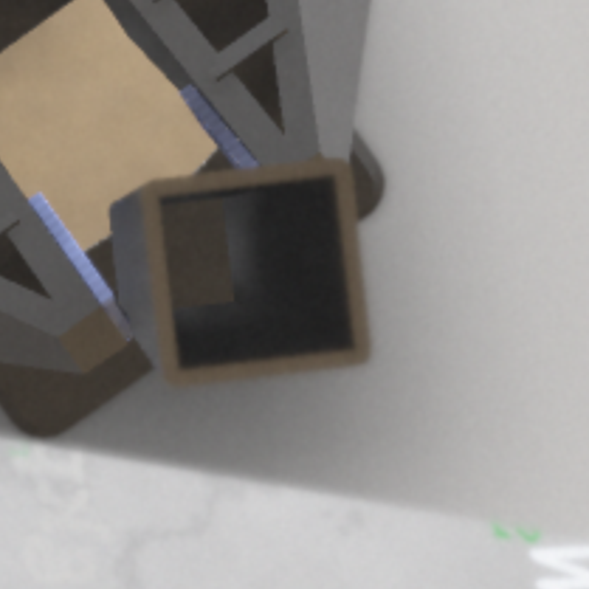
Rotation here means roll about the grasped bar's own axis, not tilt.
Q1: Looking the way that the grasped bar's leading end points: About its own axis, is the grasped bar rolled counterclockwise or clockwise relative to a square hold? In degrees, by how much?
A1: counterclockwise, 28.6°
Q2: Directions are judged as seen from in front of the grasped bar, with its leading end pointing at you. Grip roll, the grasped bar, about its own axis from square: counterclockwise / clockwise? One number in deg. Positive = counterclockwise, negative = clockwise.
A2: -28.6
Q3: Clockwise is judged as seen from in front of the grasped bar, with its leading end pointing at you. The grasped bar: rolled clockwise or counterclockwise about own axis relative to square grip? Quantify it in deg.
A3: clockwise, 28.6°
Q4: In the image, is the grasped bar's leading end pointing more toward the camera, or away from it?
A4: toward
